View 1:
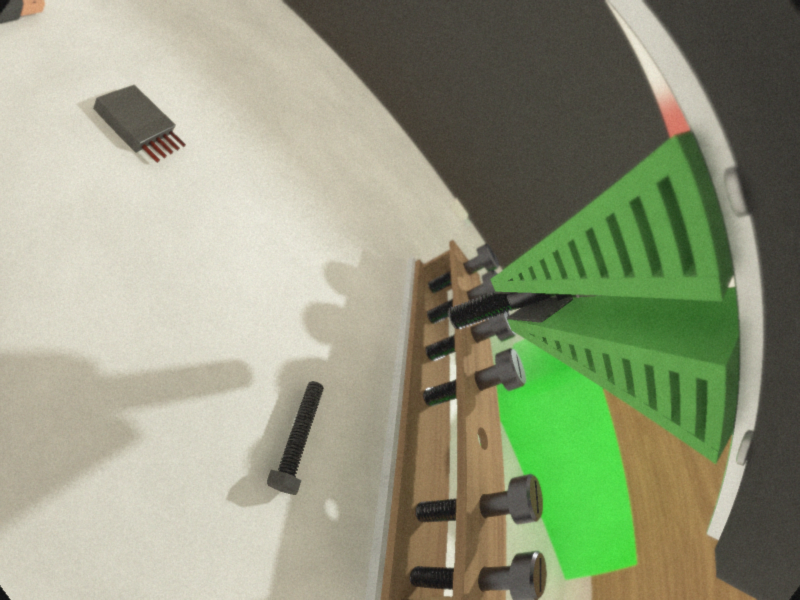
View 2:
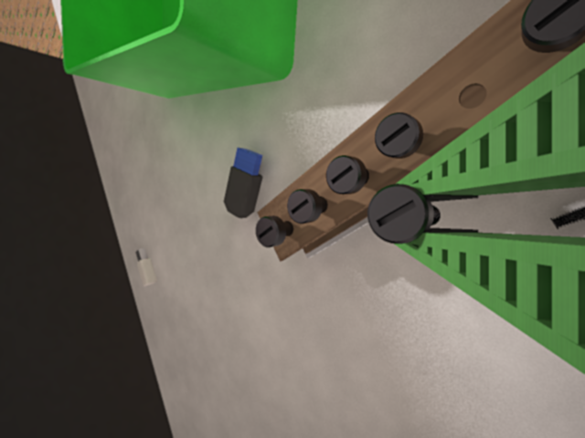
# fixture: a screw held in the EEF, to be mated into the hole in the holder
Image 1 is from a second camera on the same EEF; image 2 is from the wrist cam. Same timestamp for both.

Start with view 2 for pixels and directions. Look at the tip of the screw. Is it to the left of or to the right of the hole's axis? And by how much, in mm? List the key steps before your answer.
Tip at (429, 215), hole at (472, 96)
Gap along the axis ≈ 6.0 mm
Pushed straight in, it lands at (433, 214)
Its miss has a component of 32.7 px to the left
Scale that way ≈ 3.13 px/mm
Offset = 32.7 / 3.13 = 10.4 mm
Answer: left, 10.4 mm

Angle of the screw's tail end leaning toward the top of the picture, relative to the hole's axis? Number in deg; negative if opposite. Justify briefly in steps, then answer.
Tip at (429, 215)
30 mm back along its center line: (406, 214)
If it were straight, that would be at (402, 223)
The difference has a component of 9.1 px toward the top of the picture
At about 3.57 px/mm, that's 9.1 / 3.57 = 2.5 mm
Its tail end leans asin(2.5 / 30) = 5° that way, so its tip points toward the bottom of the picture
Answer: 5

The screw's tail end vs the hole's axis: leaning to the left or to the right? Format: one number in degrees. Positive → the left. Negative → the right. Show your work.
Tip at (429, 215)
30 mm back along its center line: (406, 214)
If it were straight, that would be at (402, 223)
The difference has a component of 4.2 px to the right
At about 3.67 px/mm, that's 4.2 / 3.67 = 1.1 mm
Its tail end leans asin(1.1 / 30) = 2° that way, so its tip points to the left
Answer: -2

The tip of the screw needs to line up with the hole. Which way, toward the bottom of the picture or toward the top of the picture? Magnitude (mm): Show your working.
Tip at (429, 215), hole at (472, 96)
Gap along the axis ≈ 6.0 mm
Pushed straight in, it lands at (433, 214)
Its miss has a component of 116.4 px toward the bottom of the picture
Scale that way ≈ 2.85 px/mm
Offset = 116.4 / 2.85 = 40.8 mm
Answer: up, 40.8 mm

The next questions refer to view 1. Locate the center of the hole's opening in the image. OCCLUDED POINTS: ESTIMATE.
(483, 438)

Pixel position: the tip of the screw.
(453, 318)

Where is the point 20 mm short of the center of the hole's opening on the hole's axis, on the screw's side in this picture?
(538, 422)

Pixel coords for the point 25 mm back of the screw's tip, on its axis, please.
(524, 293)

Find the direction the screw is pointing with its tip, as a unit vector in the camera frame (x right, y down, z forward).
[-0.80, 0.33, 0.50]

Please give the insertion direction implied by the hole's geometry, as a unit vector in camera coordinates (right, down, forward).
[-0.78, 0.42, 0.47]

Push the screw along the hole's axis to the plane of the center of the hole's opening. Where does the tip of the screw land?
(438, 325)

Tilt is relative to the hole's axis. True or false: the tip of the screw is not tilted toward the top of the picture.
False

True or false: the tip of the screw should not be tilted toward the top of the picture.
True
